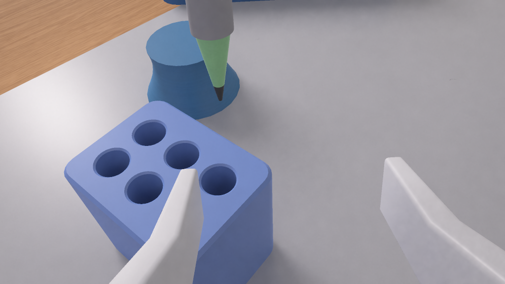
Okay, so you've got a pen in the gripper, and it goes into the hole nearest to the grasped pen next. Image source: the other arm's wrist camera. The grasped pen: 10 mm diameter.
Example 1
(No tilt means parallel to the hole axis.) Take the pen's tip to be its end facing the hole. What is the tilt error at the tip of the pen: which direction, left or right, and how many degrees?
Left, 2°
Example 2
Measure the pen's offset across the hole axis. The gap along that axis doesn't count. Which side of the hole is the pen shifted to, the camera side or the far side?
The camera side, 1 mm.
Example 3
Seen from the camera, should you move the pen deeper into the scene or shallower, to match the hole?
Deeper
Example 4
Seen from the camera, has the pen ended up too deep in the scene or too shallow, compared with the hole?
Too shallow
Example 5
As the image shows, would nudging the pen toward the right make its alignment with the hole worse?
Yes
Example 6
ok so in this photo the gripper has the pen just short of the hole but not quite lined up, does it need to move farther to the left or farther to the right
farther to the left
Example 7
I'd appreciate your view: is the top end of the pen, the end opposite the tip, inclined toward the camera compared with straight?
No
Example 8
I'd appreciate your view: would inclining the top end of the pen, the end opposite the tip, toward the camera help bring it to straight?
Yes
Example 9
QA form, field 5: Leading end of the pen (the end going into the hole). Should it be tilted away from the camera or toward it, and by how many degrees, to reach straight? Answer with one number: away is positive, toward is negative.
6°
